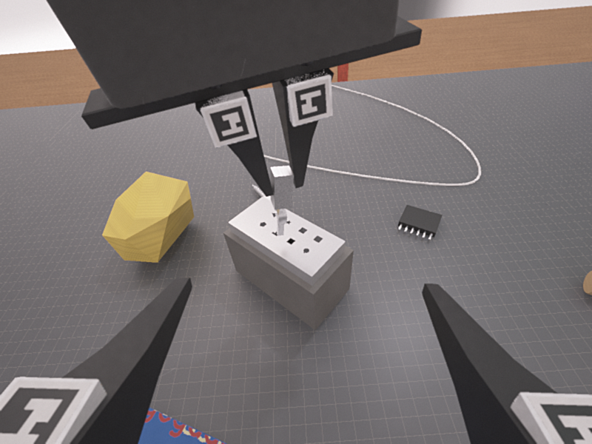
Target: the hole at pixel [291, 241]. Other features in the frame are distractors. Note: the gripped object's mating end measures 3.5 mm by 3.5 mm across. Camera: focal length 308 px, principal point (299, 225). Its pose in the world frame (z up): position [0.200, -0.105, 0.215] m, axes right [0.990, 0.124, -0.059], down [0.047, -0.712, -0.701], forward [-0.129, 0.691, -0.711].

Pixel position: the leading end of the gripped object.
(280, 233)

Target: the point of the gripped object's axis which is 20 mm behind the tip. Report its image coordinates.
(281, 206)

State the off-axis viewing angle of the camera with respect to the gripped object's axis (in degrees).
50

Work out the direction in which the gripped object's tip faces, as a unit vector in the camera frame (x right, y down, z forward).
[-0.06, 0.79, 0.62]

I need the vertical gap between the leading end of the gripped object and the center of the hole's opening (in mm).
9.2

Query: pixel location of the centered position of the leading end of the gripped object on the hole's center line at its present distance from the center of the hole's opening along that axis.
(289, 231)

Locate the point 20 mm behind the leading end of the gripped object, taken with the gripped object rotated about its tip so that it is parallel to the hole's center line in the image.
(276, 209)

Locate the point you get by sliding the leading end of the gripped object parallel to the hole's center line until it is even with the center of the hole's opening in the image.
(281, 243)

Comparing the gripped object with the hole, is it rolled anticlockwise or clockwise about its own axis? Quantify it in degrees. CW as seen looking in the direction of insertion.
Can't tell exactly from this view: probably between 63° clockwise and 7° clockwise. A closer look or another angle would help.

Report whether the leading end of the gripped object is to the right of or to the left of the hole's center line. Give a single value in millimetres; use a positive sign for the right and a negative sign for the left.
-6.0

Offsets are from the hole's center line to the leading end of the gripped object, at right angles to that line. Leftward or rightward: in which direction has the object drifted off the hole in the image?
Leftward

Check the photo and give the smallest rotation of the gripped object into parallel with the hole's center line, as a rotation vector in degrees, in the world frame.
[8, -6, 0]

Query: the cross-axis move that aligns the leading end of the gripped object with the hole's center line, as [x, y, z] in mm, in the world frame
[5.5, 2.5, 0.0]

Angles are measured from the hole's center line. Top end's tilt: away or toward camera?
away

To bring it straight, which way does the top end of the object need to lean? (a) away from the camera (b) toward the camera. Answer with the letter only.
b

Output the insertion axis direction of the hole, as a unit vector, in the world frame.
[0.00, 0.00, -1.00]

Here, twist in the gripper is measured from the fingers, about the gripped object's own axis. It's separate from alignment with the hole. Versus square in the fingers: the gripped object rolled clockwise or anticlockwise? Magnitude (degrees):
Unclear from this view: probably between 25° clockwise and 31° anticlockwise. I'd look again from closer, or from another side.

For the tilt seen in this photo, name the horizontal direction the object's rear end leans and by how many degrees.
Right, 8°

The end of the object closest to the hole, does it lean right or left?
It leans left.

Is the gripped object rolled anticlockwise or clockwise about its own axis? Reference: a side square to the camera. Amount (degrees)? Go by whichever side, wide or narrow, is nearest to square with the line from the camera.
Hard to tell from this view: somewhere between 23° clockwise and 33° anticlockwise. I'd look again from closer, or from another side.

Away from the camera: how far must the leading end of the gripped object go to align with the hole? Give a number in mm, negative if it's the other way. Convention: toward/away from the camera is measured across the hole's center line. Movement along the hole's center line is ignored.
+1.0

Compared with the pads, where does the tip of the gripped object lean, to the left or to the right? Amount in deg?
13° left

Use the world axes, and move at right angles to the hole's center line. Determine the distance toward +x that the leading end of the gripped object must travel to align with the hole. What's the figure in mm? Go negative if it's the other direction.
+5.5
